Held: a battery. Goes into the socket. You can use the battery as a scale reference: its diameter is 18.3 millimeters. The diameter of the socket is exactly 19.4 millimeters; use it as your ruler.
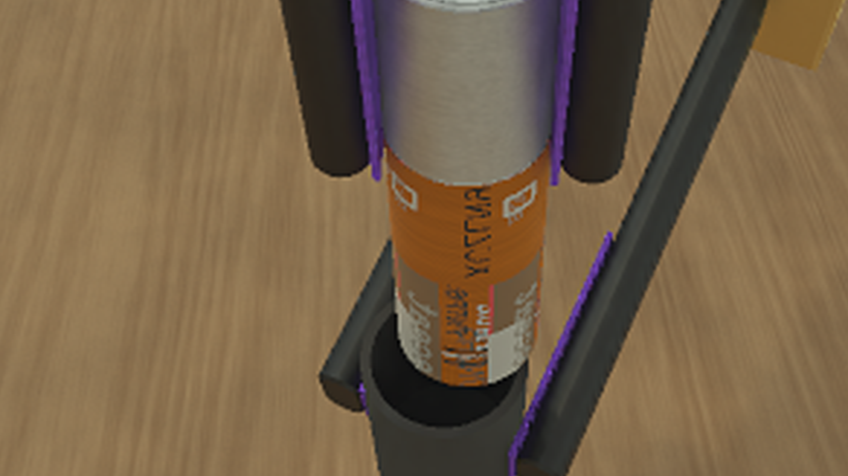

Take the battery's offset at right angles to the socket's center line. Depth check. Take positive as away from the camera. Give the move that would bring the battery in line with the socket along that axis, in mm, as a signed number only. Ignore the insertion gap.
-3.8
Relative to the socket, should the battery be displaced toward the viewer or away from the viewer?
Toward the viewer
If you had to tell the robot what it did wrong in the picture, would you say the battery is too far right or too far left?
I'd say it's too far right.
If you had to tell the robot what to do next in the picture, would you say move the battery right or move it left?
I'd say move it left.
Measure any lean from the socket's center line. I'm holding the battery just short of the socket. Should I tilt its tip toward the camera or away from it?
Away from the camera.
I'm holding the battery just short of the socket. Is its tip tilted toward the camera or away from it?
Toward the camera.
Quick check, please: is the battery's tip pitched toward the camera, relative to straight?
Yes
